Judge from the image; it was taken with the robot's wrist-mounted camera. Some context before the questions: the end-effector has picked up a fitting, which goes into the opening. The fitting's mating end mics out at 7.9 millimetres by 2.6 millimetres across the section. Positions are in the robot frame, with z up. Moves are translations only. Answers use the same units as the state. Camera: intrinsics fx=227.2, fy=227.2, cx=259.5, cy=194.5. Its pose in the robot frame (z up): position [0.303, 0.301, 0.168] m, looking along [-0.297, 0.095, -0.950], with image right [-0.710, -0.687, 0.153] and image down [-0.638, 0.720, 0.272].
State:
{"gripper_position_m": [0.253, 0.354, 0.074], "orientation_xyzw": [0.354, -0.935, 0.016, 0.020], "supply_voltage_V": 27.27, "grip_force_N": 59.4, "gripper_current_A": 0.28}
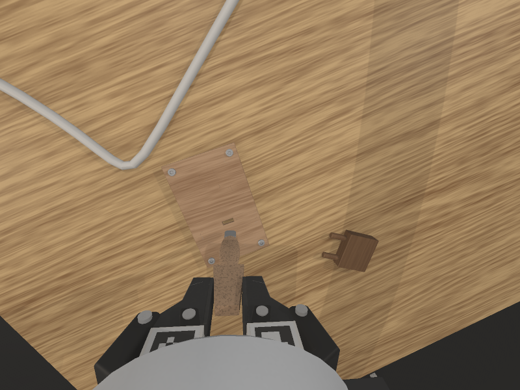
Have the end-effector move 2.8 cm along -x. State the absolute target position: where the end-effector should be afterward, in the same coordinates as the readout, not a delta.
[0.225, 0.354, 0.074]
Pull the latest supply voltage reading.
27.27 V
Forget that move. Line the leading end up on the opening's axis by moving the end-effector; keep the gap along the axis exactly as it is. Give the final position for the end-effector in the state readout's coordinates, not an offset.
[0.257, 0.352, 0.074]
